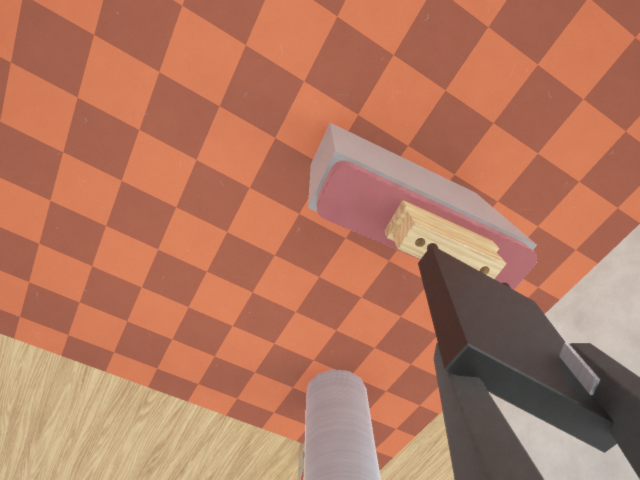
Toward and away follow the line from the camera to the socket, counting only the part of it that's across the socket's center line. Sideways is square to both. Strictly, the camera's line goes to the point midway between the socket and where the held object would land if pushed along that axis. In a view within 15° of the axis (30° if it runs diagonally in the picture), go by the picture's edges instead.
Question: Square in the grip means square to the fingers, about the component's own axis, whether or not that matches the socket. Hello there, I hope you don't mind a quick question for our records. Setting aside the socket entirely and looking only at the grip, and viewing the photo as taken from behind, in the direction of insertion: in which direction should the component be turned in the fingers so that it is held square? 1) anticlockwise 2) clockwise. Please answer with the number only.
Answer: 1

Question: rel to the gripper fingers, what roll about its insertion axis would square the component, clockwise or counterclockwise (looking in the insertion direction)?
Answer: counterclockwise

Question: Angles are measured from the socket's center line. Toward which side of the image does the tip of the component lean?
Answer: Right

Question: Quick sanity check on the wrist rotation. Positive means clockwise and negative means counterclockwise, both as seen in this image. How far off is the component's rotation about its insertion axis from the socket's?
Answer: 2°

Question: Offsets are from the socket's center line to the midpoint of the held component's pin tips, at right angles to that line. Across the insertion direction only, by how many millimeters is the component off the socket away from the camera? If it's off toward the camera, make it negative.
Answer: -1.2 mm

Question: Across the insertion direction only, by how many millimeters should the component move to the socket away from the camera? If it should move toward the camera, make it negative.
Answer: +1.2 mm

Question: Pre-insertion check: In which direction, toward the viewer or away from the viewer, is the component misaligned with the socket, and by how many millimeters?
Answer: Toward the viewer, 1.2 mm

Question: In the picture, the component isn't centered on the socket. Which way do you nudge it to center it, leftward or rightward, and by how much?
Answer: Leftward, 2.8 mm

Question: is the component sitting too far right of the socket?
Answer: yes

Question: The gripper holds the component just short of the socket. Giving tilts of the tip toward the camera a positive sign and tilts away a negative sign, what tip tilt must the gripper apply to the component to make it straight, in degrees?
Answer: +8°

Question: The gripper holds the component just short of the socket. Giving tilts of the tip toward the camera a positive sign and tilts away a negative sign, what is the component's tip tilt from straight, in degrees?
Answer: -8°
